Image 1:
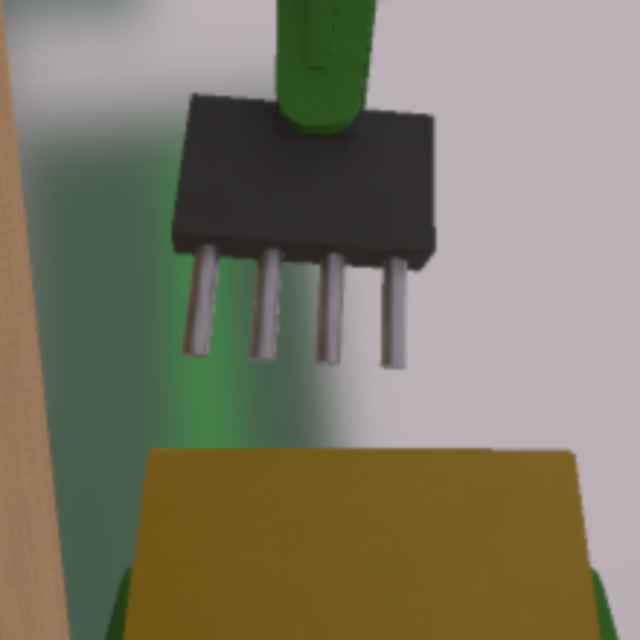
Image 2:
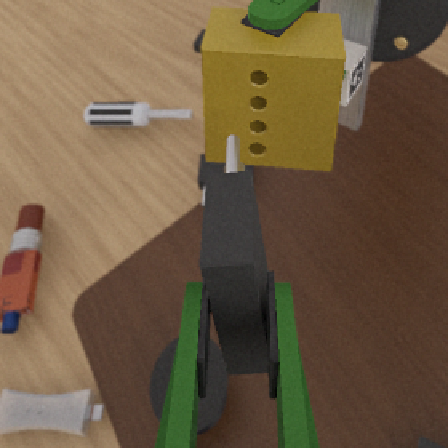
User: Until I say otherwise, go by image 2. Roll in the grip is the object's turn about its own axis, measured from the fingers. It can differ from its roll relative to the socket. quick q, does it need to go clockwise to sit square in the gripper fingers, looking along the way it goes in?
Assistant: yes

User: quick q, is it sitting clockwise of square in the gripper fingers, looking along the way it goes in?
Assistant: no

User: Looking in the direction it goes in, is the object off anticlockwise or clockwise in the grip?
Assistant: anticlockwise

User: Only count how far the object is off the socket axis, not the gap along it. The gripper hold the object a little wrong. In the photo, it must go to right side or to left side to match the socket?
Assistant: Right side

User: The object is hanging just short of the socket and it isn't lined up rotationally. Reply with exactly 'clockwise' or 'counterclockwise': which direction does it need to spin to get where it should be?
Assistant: clockwise

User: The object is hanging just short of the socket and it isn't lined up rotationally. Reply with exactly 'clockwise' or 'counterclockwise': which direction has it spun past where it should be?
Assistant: counterclockwise

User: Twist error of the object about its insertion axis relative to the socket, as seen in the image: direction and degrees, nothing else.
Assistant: counterclockwise 8.0°

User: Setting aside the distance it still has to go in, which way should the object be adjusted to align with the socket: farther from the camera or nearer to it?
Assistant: Nearer

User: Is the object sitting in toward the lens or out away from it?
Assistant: out

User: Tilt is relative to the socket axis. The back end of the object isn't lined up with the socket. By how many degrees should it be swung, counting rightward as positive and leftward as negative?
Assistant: -5.1°

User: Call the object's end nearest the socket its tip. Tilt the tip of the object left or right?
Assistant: Right

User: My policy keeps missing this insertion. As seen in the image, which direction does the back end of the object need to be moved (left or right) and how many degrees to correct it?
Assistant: Left, 5.1 degrees

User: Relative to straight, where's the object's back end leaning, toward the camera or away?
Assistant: It's leaning toward the camera.

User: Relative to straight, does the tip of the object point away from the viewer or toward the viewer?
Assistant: away

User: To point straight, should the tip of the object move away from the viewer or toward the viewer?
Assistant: toward
